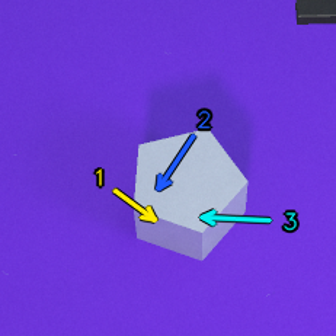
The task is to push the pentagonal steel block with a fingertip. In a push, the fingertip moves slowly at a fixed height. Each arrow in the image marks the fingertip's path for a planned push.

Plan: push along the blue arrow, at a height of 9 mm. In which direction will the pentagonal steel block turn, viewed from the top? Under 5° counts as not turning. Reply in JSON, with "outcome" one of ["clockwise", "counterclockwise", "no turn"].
{"outcome": "counterclockwise"}
